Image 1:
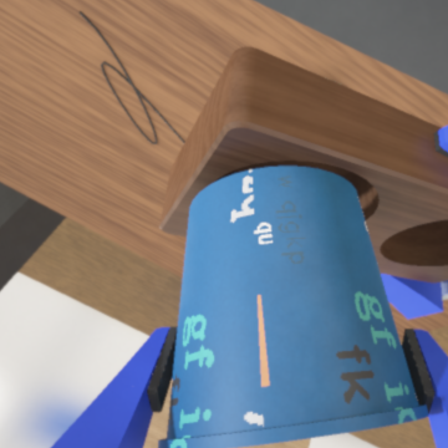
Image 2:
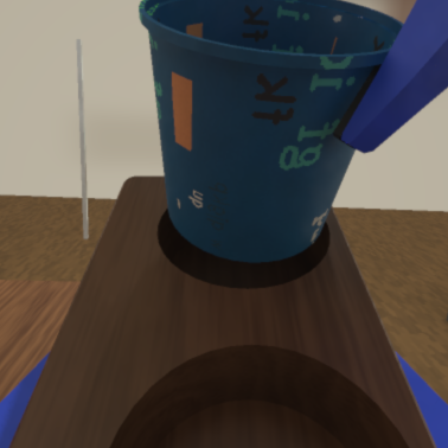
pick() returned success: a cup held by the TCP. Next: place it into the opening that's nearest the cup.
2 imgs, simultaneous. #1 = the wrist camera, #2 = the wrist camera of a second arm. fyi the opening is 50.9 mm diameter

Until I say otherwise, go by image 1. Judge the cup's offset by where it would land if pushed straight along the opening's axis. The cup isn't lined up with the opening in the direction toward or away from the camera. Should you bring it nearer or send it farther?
Farther
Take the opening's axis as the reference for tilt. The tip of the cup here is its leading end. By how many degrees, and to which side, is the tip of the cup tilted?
7° to the left
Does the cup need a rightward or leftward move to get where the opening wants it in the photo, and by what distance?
Rightward, 5.0 mm
